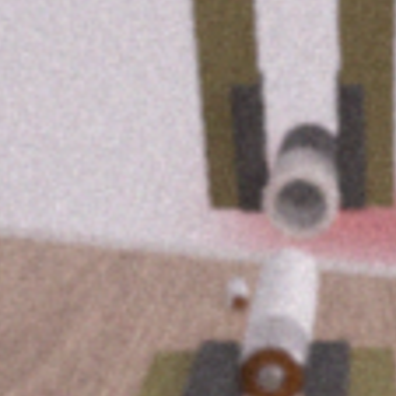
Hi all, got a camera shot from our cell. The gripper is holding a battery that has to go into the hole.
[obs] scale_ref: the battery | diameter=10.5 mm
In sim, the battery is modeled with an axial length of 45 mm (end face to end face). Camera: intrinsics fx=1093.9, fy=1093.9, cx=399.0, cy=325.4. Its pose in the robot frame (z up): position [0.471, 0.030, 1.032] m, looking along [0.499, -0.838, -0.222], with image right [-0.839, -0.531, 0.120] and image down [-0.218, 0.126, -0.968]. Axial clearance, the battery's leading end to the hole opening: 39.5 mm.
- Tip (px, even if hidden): (289, 275)
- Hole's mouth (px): (300, 205)
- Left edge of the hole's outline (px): (273, 200)
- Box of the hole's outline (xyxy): [273, 179, 326, 230]
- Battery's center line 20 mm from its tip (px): (282, 316)
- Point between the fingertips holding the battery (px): (276, 376)
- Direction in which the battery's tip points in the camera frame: [-0.03, -0.39, 0.92]
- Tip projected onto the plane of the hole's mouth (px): (300, 213)
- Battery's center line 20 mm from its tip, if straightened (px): (282, 316)
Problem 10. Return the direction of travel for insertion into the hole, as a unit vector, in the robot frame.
[0.57, -0.80, 0.17]
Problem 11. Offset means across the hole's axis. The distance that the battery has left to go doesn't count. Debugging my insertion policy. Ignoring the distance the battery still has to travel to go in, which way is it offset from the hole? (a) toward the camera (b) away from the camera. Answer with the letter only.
b
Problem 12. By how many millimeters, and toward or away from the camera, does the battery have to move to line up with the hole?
1.8 mm toward the camera.
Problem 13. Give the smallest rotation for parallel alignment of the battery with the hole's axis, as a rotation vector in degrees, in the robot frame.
[0, 0, 0]
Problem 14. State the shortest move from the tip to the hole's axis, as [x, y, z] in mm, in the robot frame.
[0.0, 0.3, 1.8]
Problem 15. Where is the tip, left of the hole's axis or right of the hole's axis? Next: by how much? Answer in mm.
0.3 mm right
